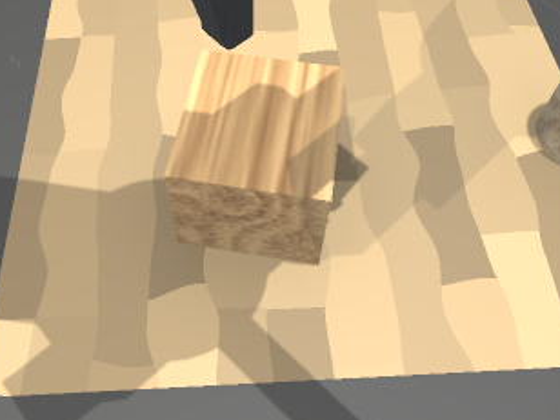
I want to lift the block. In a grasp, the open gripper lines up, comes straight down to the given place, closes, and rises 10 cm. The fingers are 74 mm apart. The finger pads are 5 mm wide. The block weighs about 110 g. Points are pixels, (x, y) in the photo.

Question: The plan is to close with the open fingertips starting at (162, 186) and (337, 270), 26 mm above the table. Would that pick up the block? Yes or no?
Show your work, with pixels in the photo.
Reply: Way in: clear.
The fingers overlap it by 26 mm from their tips.
They meet a corner or a slope.
That's too steep for friction to hold.
Answer: No
